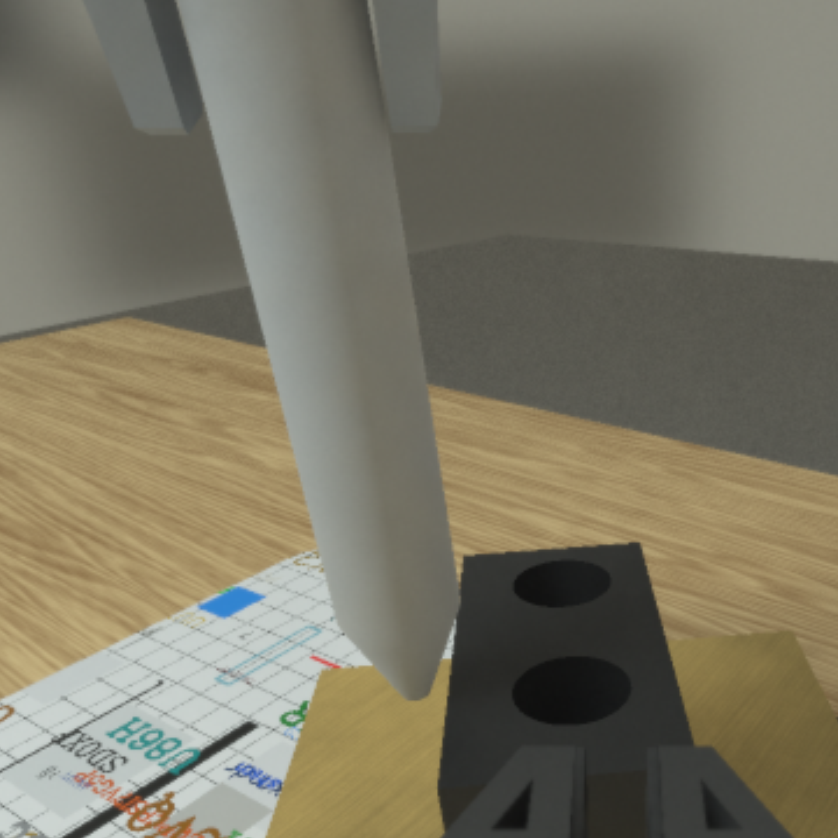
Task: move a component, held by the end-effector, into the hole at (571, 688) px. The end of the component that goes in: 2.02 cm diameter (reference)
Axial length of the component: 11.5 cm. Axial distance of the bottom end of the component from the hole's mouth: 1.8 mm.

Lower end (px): [416, 691]
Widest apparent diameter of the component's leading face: 29 px
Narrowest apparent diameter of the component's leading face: 18 px
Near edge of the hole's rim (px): [580, 724]
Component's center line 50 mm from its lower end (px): [362, 426]
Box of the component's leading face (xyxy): [401, 682, 430, 701]
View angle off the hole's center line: 55°
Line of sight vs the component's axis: 51°
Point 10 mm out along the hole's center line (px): [568, 641]
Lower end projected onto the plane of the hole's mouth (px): [417, 699]
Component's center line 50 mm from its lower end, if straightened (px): [367, 415]
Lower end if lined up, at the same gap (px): [571, 680]

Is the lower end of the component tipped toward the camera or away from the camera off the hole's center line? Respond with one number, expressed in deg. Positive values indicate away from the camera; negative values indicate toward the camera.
5
